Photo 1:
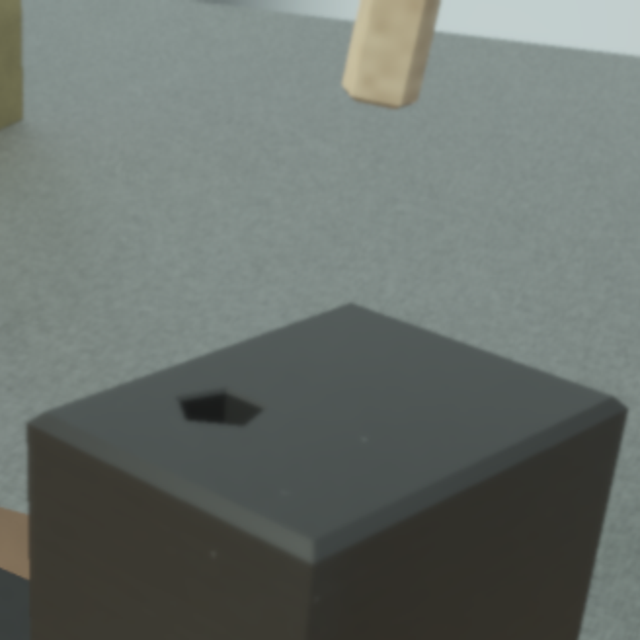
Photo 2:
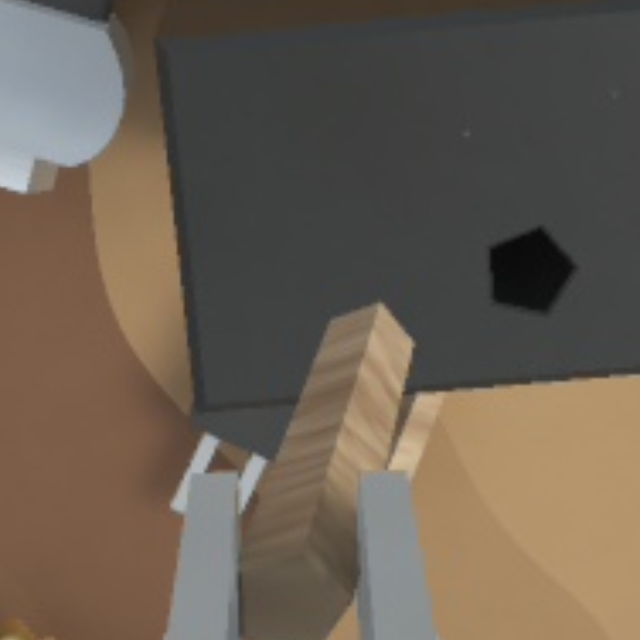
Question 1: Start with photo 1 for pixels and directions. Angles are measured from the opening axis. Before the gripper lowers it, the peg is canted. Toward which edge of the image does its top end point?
Right
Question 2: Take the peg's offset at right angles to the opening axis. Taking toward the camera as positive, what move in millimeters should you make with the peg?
10 mm
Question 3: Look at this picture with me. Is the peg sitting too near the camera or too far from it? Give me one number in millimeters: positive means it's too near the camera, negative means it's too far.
-10 mm
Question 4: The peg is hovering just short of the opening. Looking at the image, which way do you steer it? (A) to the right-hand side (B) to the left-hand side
B
